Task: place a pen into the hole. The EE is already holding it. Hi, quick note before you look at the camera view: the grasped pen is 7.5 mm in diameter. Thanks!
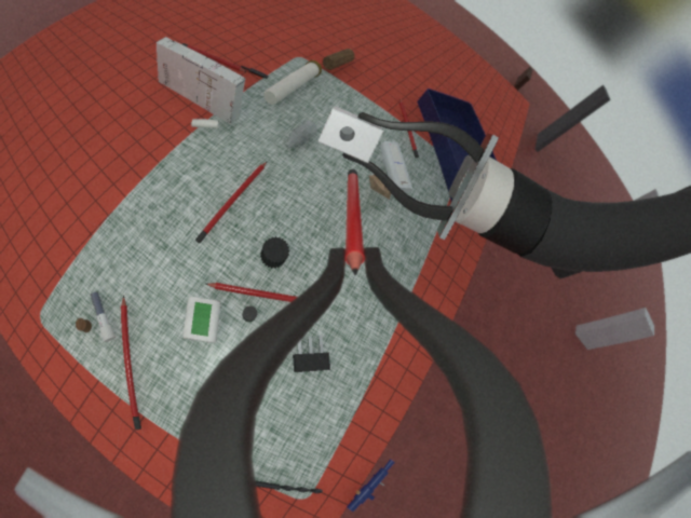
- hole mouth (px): [347, 133]
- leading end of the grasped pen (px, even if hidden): [352, 173]
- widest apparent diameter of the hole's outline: 16 px
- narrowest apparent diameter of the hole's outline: 15 px
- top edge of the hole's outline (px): [347, 126]
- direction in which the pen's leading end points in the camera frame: [-0.01, -0.52, 0.86]
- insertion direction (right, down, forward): [-0.01, -0.52, 0.86]
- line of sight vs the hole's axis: 8 deg
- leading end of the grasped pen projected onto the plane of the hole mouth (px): [352, 165]

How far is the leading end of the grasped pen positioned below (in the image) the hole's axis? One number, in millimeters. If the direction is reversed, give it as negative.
+27

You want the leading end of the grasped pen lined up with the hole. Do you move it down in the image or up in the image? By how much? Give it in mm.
up, 27 mm
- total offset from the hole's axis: 27 mm
